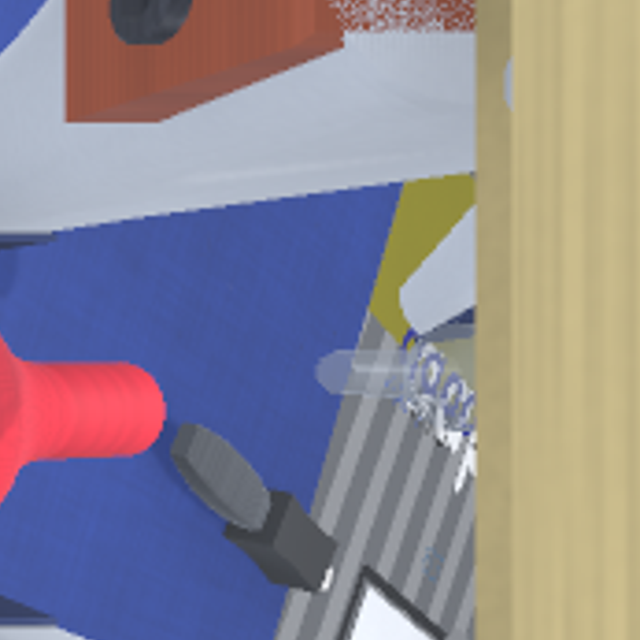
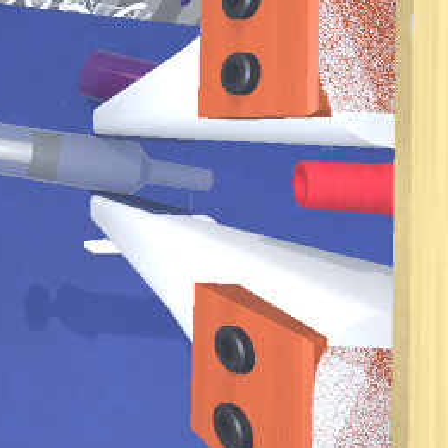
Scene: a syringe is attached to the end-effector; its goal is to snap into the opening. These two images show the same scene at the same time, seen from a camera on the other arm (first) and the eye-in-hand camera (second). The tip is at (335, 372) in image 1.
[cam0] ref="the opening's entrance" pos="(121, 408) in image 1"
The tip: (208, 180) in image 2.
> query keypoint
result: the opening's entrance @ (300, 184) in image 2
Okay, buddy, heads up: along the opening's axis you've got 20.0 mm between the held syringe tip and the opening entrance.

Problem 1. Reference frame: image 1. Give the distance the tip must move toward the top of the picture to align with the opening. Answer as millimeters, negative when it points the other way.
-4
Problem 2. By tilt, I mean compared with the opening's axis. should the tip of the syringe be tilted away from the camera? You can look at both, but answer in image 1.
no
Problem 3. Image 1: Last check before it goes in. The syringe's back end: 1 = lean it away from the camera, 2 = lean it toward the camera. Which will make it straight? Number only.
1
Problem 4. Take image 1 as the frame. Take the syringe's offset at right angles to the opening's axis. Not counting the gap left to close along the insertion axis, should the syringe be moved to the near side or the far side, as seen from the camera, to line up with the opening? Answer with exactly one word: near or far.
far
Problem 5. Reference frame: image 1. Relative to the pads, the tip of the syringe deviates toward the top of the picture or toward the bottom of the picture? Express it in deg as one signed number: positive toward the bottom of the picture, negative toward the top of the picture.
-5.8
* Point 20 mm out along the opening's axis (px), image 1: (243, 406)
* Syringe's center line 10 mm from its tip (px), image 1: (412, 375)
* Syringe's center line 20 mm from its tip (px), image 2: (114, 165)
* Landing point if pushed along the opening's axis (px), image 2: (319, 186)
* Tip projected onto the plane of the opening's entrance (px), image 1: (208, 374)
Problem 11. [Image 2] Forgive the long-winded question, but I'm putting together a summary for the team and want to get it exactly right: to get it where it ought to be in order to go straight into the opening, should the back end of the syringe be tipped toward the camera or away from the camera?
Away
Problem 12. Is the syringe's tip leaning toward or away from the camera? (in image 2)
It's leaning away from the camera.
